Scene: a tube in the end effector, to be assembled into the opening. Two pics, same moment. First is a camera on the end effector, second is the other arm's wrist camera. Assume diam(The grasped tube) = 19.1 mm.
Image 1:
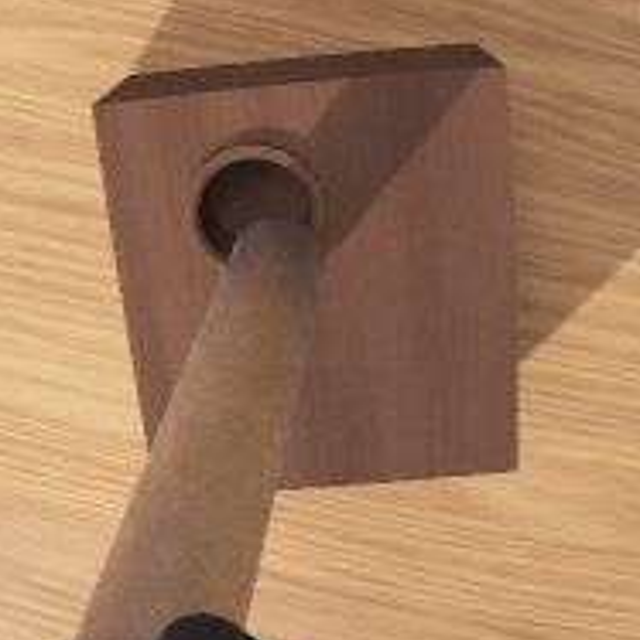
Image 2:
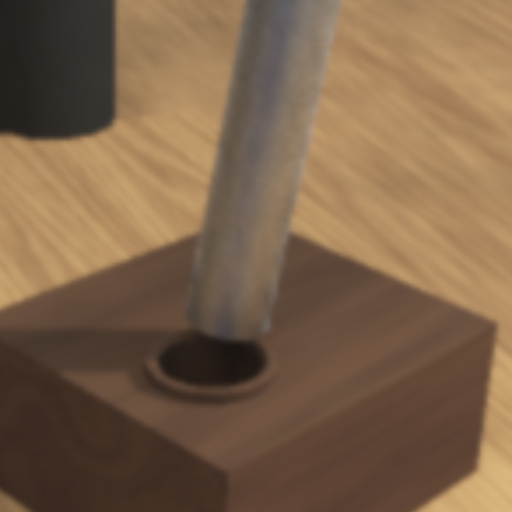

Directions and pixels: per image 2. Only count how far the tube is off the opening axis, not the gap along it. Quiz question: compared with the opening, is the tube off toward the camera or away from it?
Away from it

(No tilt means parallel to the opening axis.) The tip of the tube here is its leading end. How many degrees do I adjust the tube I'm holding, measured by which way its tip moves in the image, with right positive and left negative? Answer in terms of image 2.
9°

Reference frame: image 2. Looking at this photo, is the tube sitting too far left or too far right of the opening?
It's sitting too far right.

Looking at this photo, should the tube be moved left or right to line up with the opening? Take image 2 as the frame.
It should be moved left.

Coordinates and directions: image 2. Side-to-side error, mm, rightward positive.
3.2 mm
